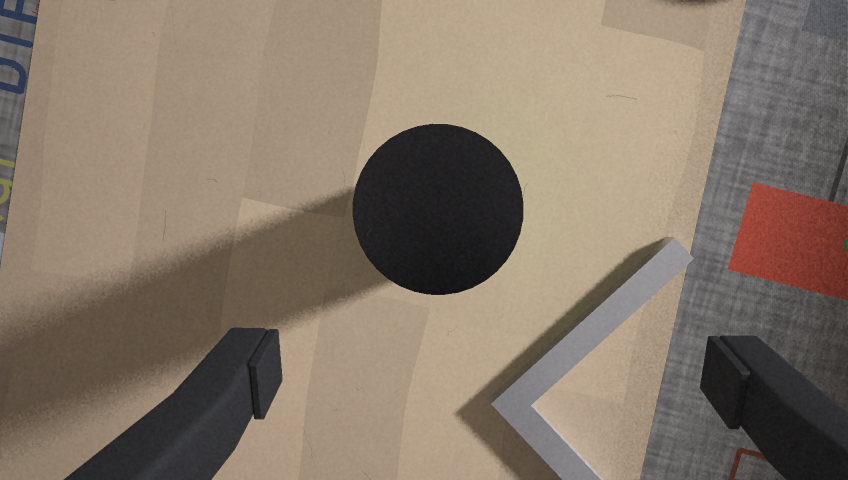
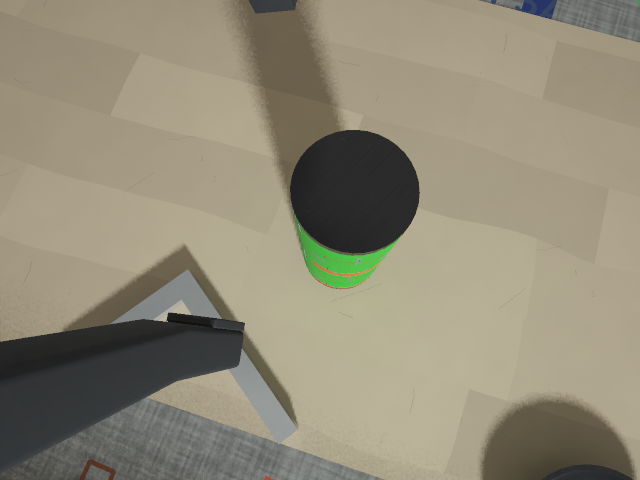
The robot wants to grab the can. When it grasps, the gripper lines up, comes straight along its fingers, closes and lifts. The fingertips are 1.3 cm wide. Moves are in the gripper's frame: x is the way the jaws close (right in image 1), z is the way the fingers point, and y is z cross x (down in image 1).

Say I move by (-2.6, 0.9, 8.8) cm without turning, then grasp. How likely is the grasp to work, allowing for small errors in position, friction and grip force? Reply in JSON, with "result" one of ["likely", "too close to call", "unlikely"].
{"result": "too close to call"}
